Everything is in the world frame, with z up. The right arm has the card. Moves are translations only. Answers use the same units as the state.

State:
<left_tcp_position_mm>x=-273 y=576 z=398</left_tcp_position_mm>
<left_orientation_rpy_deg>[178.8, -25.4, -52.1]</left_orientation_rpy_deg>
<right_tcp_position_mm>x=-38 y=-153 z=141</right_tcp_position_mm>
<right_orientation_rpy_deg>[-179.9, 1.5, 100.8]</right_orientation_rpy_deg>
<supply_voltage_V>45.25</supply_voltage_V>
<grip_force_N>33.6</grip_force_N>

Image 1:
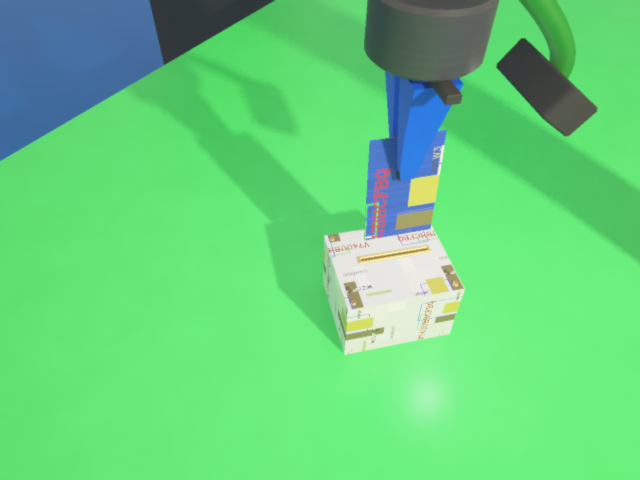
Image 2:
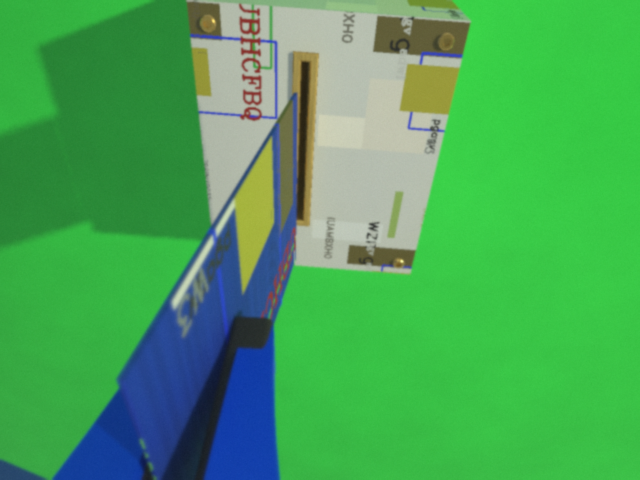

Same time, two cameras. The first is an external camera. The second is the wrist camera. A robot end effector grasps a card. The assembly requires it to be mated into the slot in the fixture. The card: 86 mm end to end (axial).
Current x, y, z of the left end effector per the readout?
x=-273 y=576 z=398
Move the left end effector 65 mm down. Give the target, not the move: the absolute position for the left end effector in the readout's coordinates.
x=-273 y=576 z=333
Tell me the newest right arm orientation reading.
[-179.9, 1.5, 100.8]
